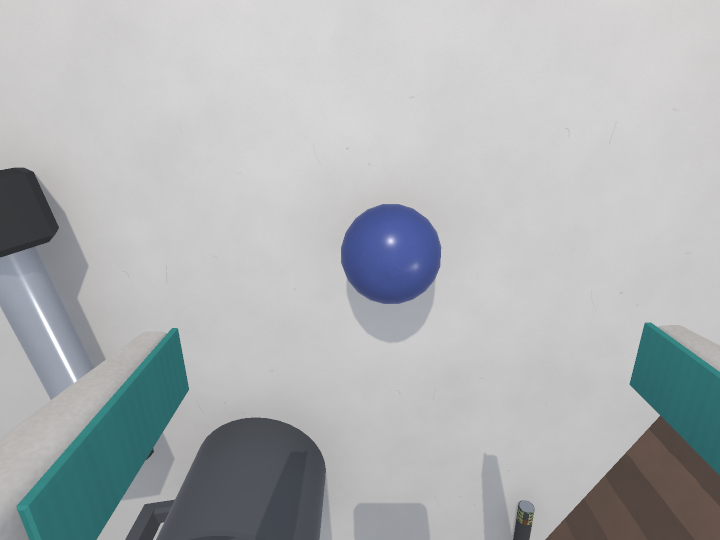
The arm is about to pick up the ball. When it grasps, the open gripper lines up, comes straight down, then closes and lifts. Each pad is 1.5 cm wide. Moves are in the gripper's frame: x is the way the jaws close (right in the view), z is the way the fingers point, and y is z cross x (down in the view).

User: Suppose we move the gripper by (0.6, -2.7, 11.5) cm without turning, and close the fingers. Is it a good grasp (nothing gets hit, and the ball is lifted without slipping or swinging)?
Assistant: No.

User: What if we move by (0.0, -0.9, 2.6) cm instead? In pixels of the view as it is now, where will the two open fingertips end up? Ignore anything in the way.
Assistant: (217, 277) and (583, 273)

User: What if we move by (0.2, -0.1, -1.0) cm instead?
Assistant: (172, 382) and (676, 376)

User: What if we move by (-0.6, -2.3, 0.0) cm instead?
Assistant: (135, 259) and (629, 252)

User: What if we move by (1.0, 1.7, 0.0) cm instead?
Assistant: (239, 422) and (664, 417)
